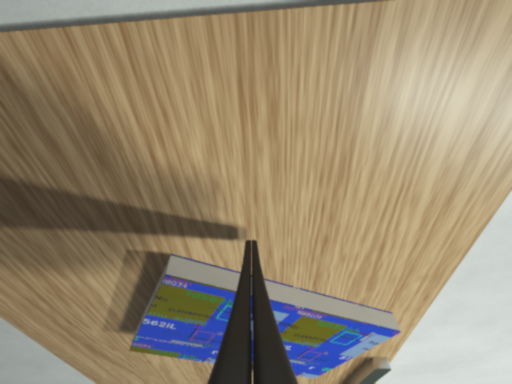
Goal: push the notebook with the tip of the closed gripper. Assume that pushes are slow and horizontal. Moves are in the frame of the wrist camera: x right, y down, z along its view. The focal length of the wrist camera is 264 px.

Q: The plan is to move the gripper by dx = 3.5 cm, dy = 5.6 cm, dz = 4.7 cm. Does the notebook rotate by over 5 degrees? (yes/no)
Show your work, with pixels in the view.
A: The push goes from [251, 245] to [312, 324].
In the view, it goes mostly down.
The center of mass is at [260, 331].
The push's line passes right of the center of mass.
Pushing down, right of the center of mass, turns it clockwise.
Answer: yes

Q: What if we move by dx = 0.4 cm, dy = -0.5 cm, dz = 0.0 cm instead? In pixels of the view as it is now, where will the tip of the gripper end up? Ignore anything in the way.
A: [260, 233]

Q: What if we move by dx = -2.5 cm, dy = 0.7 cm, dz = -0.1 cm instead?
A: [189, 262]
